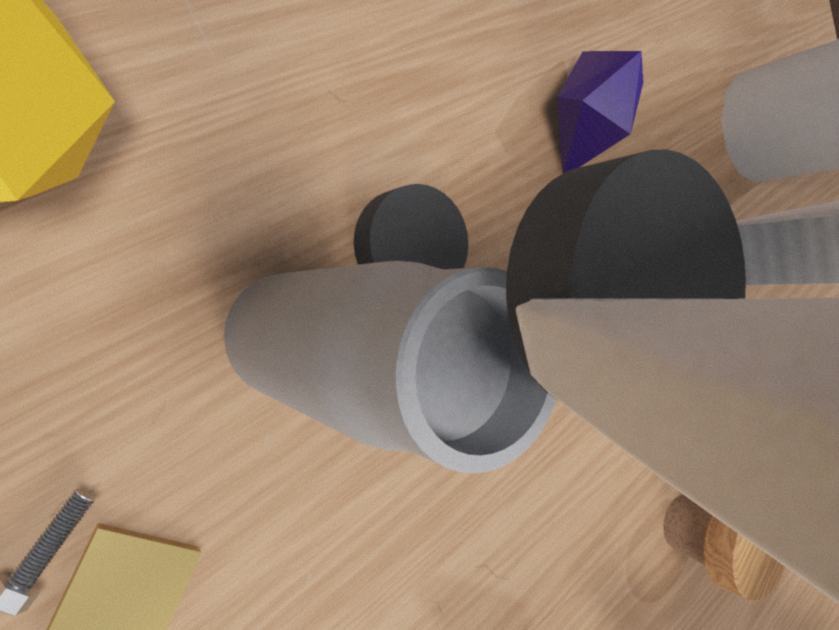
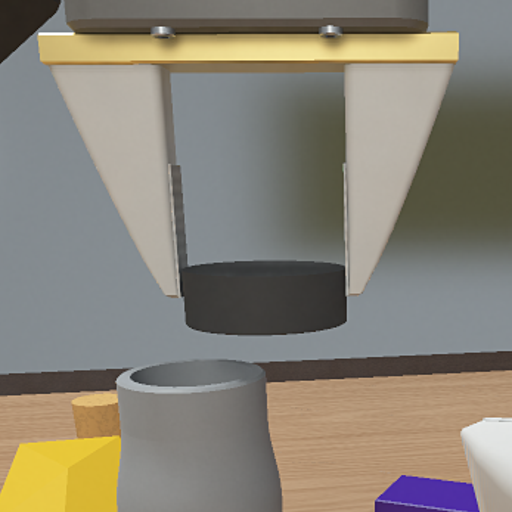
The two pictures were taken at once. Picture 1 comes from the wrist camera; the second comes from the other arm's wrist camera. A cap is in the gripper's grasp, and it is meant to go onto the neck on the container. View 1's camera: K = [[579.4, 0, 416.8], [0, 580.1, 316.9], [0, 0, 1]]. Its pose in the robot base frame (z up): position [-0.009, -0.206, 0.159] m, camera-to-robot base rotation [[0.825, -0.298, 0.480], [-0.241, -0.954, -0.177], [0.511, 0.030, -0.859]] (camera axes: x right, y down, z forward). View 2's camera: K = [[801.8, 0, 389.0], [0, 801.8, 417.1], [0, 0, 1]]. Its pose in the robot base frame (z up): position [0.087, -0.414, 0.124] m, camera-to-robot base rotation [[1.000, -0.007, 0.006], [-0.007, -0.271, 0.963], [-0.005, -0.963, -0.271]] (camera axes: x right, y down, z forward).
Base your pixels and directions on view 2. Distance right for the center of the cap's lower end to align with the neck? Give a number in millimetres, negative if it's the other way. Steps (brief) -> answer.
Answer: Leading end at [267, 321], neck at [192, 373]
Gap along the axis ≈ 10.4 mm
Pushed straight on, it lands at [269, 364]
Its miss has a component of 77.8 px right
Scale that way ≈ 4.34 px/mm
Offset = 77.8 / 4.34 = 17.9 mm
Final answer: -17.9

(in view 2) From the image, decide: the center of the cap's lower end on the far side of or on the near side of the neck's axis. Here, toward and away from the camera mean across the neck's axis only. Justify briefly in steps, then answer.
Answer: View 2: leading end at [267, 321], neck at [192, 373]
View 1: leading end at [597, 288], neck at [488, 370]
Let g be the gap along the axis, d the offset away from view 2's camera, and s the offset to the right in view 2
s ≈ 17.9 mm
In view 2 it looks 11.1 mm out along the axis: 0.98 g + 0.21 d - 0.01 s = 11.1
In view 1 it looks -15.6 mm across the axis (down is positive): -0.78 d - 0.63 s = -15.6
Solving: g = 10.3 mm, d = 5.5 mm
Final answer: Far side

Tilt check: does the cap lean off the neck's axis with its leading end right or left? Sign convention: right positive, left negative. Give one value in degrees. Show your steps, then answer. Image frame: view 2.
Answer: Leading end at [267, 321]
10 mm back along its center line: [265, 278]
If it were straight, that would be at [265, 278]
The difference has a component of 0.2 px right
At about 4.33 px/mm, that's 0.2 / 4.33 = 0.0 mm
Its back end leans asin(0.0 / 10) = 0° that way
Final answer: 0

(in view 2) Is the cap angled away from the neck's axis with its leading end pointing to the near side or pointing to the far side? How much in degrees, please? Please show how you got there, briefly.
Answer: If it were straight, the cap would be seen about 81° from end-on
It's seen about 81° from end-on
Its back end leans 81 - 81 = 0°
Final answer: 0 degrees
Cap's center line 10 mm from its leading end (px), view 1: [653, 288]
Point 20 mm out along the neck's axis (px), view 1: [582, 387]
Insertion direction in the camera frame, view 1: [-0.51, -0.03, 0.86]
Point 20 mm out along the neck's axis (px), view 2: [185, 285]
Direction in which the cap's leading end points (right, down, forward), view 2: [0.00, 0.96, 0.28]
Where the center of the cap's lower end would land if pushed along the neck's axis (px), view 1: [550, 289]

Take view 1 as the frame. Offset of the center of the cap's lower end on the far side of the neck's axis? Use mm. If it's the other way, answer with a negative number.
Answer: 12.3

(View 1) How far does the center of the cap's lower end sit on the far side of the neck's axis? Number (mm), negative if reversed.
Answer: 12.3
